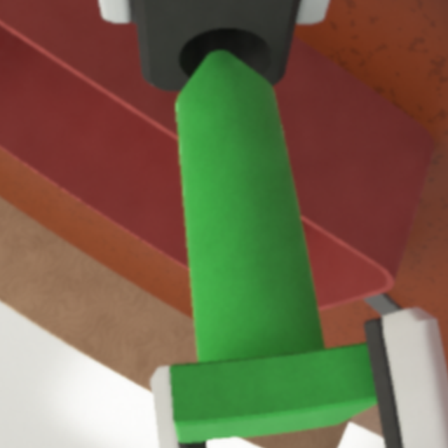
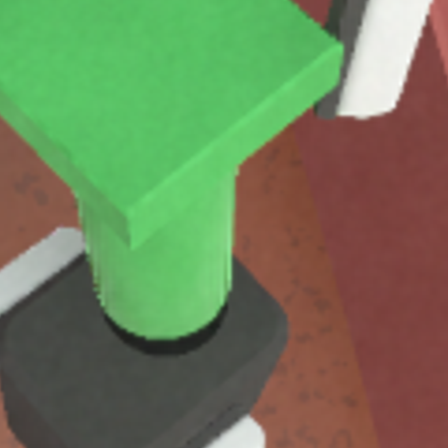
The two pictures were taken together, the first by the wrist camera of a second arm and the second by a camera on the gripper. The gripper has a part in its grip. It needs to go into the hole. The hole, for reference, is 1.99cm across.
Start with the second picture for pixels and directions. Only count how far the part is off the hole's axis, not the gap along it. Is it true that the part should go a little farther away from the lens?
Yes
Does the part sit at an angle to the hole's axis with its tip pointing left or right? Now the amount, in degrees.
right, 6°
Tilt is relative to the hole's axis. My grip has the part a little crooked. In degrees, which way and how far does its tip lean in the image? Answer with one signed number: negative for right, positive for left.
-6°
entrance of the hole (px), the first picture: (225, 59)
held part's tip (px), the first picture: (219, 60)
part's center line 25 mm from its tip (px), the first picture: (234, 160)
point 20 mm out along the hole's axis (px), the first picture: (229, 139)
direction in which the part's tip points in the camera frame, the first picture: [-0.08, -0.80, 0.60]
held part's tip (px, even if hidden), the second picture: (164, 303)
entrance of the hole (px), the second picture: (163, 295)
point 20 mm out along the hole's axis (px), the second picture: (174, 243)
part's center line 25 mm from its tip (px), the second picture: (159, 235)
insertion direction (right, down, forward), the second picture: [-0.01, 0.33, 0.94]
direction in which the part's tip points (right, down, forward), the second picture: [0.09, 0.35, 0.93]
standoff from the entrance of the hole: 1.3 mm
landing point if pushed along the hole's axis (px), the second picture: (164, 306)
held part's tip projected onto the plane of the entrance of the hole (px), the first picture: (219, 55)
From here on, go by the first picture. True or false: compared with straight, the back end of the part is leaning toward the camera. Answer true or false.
true
